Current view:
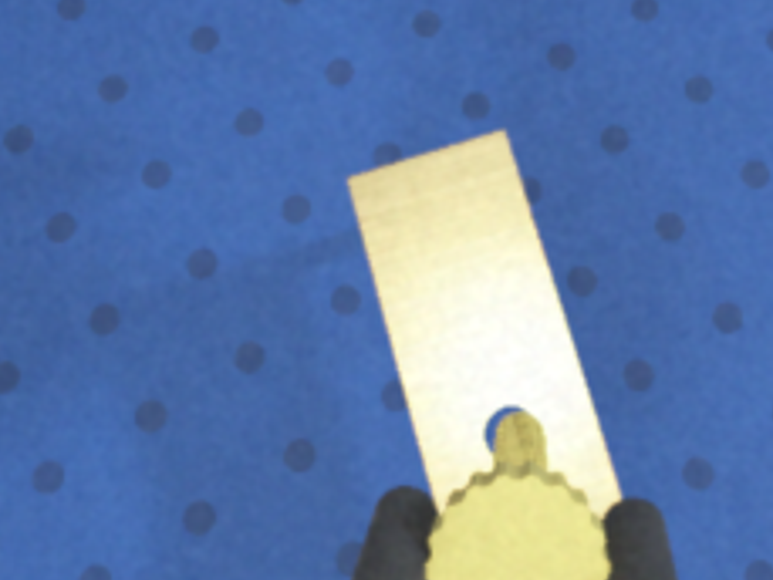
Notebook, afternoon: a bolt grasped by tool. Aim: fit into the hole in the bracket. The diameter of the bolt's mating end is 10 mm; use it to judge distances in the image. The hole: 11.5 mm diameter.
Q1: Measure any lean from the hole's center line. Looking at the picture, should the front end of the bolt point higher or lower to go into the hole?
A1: lower
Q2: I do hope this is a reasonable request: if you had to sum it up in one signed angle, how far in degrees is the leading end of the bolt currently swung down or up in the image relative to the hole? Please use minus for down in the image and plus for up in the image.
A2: +11°
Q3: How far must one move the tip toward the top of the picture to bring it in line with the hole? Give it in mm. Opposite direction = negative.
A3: 0.0
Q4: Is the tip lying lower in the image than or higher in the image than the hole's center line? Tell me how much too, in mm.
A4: 0.0 mm
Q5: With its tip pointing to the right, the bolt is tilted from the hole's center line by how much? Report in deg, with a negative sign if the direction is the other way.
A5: 0
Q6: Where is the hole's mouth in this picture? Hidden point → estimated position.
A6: [511, 434]
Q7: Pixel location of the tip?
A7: [521, 436]
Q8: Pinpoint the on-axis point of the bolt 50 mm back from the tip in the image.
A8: [518, 526]
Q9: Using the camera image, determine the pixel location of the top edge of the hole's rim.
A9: [511, 404]
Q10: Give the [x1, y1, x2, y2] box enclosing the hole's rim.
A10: [482, 404, 539, 464]
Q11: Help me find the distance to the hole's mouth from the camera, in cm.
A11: 22.7 cm
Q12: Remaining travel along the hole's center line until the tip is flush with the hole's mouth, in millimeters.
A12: Unclear from nearly end-on: roughly 0 to 22 mm. A look from the side would help.
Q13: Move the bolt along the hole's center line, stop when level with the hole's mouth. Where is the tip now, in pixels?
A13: [521, 434]
